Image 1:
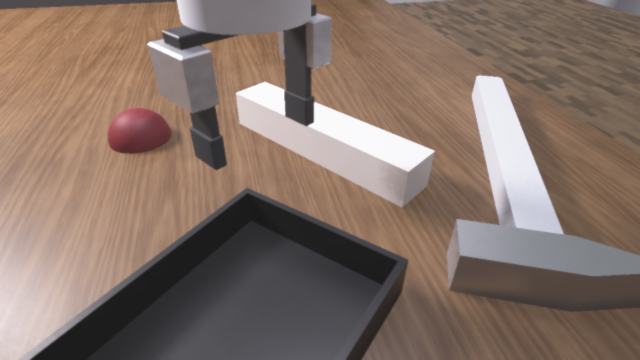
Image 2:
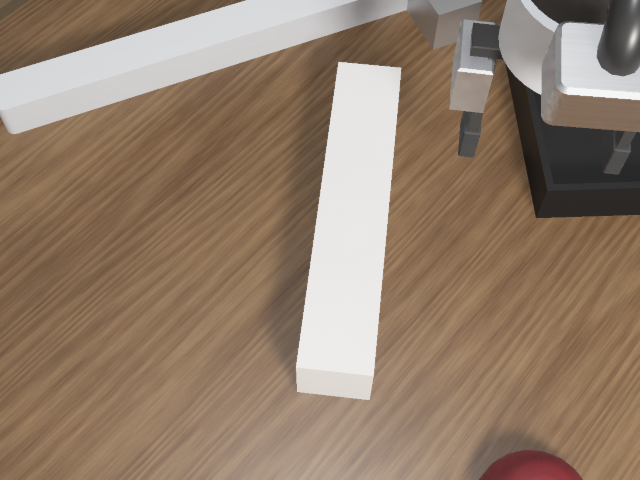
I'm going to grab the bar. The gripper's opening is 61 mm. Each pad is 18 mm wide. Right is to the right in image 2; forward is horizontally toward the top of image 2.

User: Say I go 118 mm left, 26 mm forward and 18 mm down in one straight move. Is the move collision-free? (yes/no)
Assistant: yes
